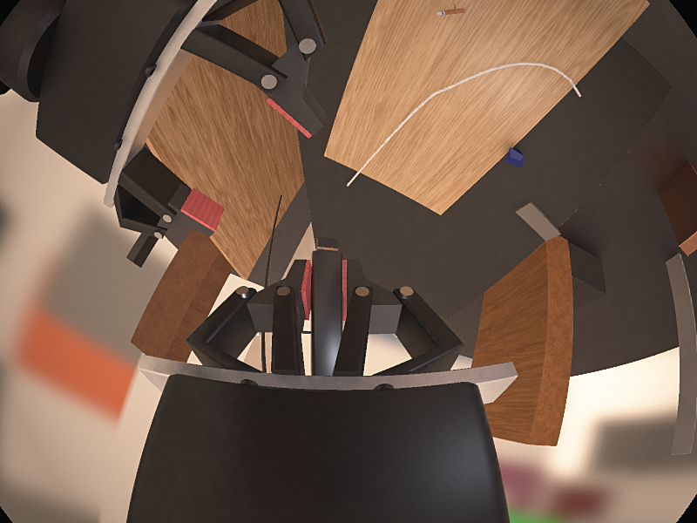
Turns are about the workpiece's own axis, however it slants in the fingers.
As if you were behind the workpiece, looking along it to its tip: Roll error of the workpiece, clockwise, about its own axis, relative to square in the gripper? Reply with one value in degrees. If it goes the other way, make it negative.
+17

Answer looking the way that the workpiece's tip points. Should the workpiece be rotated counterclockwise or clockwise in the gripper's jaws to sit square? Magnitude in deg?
Counterclockwise, 17 degrees

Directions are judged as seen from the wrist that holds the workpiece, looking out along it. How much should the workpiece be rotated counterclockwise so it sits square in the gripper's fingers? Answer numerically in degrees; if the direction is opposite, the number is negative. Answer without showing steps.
+17
